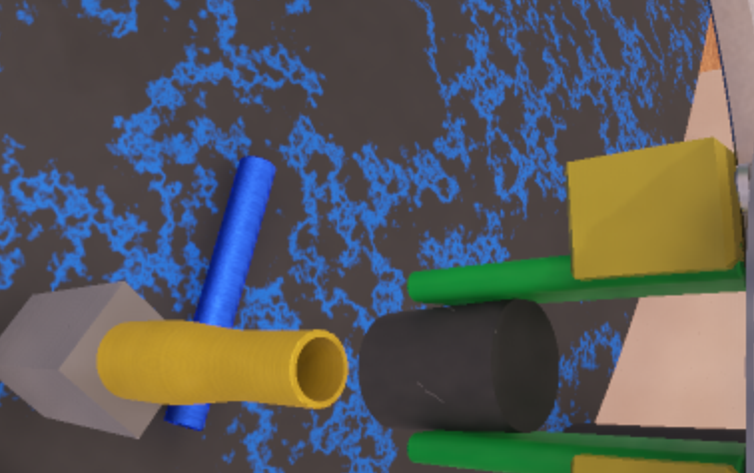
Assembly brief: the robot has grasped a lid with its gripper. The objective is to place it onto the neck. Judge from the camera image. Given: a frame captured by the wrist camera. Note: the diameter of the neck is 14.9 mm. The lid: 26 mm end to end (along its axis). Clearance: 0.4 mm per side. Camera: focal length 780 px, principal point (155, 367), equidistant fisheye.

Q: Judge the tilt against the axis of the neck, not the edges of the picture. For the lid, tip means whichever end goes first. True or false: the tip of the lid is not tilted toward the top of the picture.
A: True
